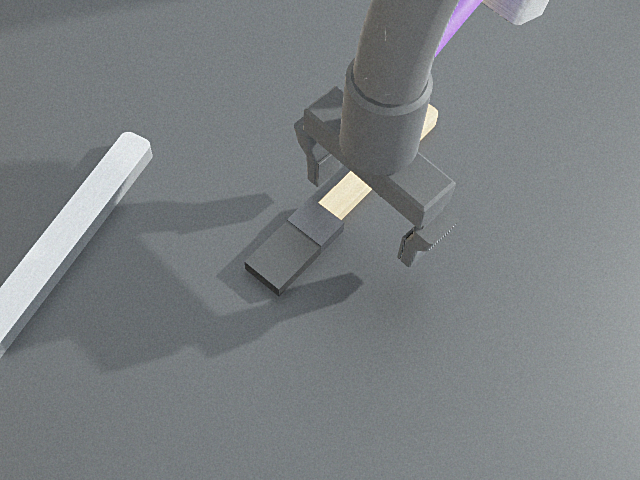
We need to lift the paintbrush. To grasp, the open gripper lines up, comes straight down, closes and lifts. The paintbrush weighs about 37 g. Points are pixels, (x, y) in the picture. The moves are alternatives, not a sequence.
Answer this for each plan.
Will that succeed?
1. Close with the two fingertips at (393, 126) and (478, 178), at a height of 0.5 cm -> Yes.
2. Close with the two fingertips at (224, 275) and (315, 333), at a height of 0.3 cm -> No.
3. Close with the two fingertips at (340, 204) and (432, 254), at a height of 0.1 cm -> No.
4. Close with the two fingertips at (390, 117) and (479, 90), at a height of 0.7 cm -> No.
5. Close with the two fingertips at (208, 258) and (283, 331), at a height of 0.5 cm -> No.
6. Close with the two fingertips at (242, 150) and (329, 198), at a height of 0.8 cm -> No.
